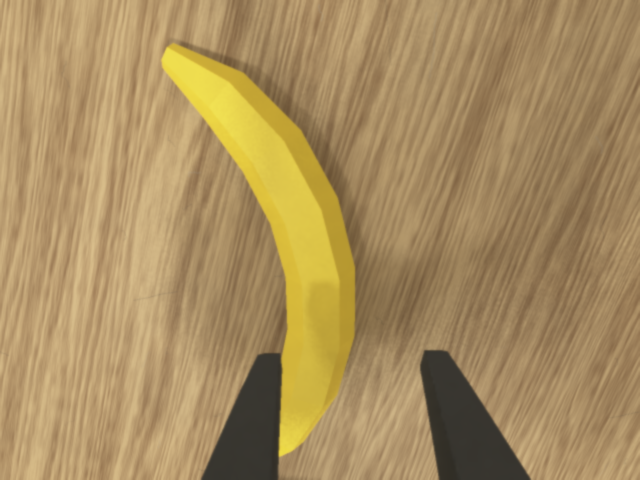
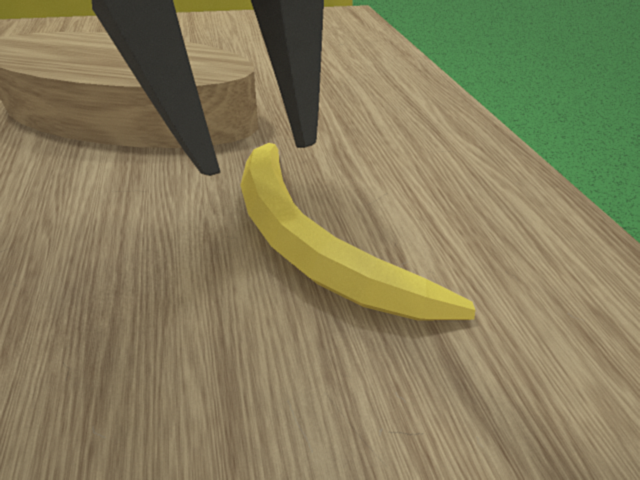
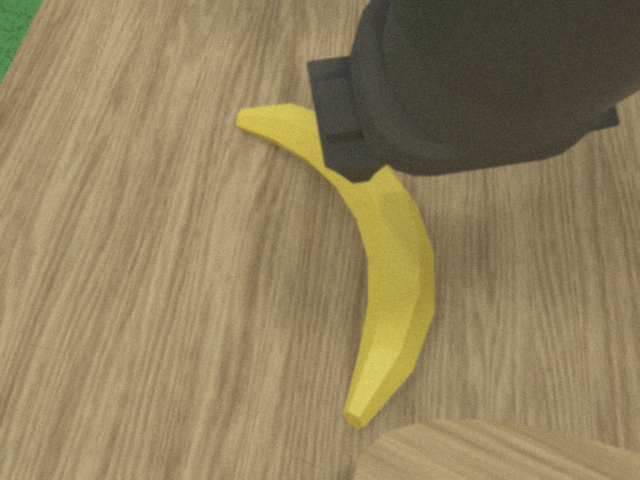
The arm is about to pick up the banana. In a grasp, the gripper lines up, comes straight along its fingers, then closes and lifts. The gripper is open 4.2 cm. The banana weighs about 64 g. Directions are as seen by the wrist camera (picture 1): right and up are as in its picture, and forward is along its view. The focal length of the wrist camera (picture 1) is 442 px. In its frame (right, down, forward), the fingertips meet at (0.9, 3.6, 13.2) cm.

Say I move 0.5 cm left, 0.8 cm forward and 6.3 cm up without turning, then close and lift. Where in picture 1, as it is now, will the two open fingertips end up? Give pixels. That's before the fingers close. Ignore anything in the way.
(266, 155) and (398, 153)

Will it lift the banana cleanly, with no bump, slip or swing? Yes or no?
No
